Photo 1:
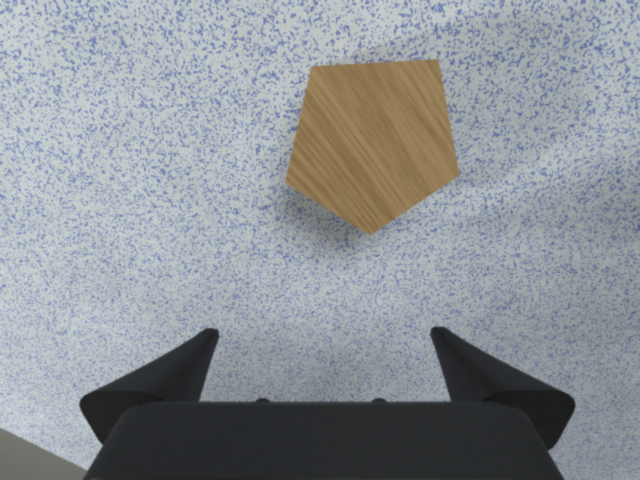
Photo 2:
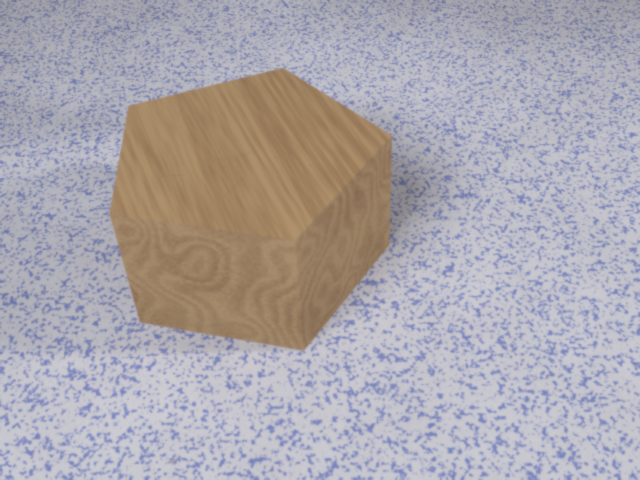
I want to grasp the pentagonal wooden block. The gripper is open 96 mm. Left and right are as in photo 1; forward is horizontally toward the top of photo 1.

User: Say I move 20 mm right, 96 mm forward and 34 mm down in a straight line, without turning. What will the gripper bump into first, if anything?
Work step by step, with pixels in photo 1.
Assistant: Path of the gripper's tip: (323, 332) to (374, 96)
Height above the table: 75 mm to 41 mm
Nothing is in the way.
Answer: Nothing
